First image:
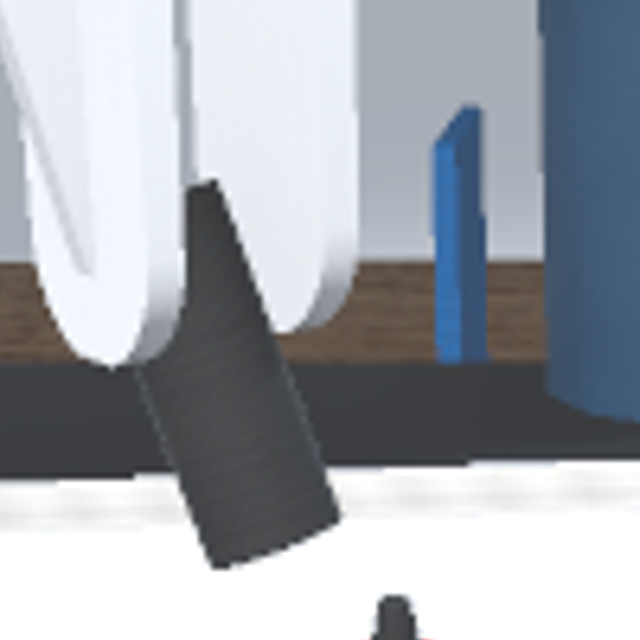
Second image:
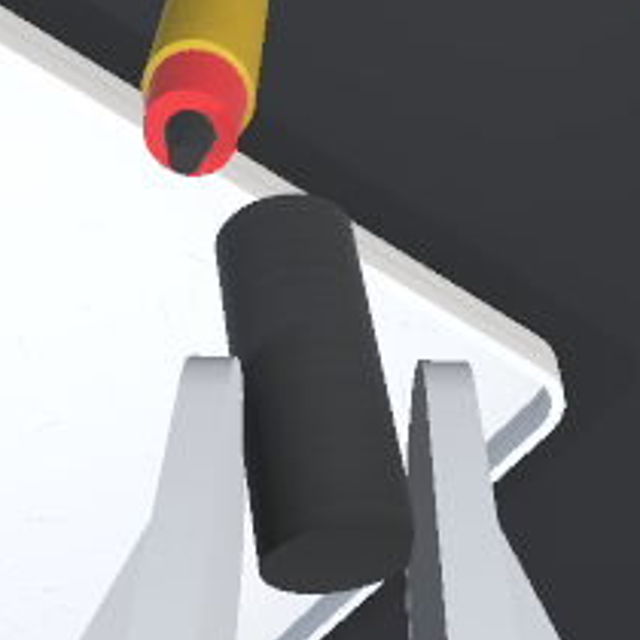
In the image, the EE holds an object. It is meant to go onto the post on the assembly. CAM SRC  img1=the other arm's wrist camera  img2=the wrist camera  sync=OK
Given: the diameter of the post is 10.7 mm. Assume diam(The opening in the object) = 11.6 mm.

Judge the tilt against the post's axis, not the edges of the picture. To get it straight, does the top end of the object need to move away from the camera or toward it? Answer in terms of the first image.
Toward

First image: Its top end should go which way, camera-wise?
Toward the camera.

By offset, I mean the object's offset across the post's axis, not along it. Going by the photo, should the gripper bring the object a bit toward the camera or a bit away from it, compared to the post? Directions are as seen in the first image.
A bit away from the camera, 1.5 mm.

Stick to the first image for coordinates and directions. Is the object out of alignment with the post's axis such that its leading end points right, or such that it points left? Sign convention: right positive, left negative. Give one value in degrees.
18

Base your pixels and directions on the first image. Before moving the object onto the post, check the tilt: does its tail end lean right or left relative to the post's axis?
left
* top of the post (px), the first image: (394, 600)
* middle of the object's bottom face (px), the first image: (276, 543)
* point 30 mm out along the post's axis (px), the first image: (383, 295)
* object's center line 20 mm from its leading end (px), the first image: (202, 345)
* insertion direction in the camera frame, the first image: [0.02, 0.94, 0.33]
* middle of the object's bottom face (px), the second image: (284, 240)
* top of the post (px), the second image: (184, 160)
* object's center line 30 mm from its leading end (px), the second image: (332, 515)
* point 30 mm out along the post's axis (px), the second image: (143, 345)
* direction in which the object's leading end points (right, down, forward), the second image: [-0.16, -0.86, 0.48]
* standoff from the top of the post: 6.9 mm
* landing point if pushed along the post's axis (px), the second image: (286, 203)
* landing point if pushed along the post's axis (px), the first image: (280, 611)

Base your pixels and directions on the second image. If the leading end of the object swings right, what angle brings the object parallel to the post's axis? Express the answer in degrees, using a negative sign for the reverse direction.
13

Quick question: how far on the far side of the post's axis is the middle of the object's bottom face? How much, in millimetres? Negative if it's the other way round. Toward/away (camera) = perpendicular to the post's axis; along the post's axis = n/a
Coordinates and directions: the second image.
2.8

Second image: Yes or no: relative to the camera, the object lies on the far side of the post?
Yes

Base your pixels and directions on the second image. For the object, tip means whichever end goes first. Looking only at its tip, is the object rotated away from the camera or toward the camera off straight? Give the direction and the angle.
Toward the camera, 16°

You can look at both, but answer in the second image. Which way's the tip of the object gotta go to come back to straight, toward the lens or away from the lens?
Away
